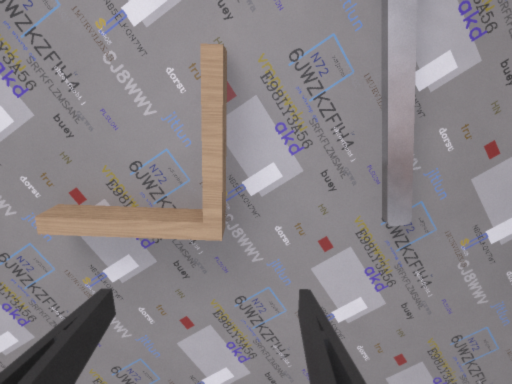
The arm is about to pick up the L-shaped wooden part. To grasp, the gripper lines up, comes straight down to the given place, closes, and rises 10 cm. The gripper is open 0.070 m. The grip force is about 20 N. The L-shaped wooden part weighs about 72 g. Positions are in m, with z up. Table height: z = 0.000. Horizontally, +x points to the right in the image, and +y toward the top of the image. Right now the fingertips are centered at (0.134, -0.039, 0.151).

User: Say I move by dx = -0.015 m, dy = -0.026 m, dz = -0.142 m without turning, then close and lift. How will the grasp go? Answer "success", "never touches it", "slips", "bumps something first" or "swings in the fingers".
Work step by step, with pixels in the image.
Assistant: Open fingertips: (175, 221) and (257, 221)
Their height above the table: 0.009 m
Way in: a finger hits the L-shaped wooden part at (162, 224).
Answer: bumps something first

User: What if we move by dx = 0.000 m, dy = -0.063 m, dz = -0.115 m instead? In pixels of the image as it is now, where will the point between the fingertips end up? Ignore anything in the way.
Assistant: (232, 277)

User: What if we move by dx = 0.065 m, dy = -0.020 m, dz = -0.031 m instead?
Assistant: (349, 296)

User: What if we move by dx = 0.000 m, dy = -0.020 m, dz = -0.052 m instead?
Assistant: (222, 273)

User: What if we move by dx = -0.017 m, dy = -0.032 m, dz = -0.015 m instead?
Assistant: (178, 340)

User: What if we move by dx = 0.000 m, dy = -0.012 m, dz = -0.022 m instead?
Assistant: (215, 293)

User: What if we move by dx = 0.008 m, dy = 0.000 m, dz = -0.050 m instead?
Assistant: (235, 241)

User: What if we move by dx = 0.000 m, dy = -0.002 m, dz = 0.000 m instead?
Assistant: (206, 306)
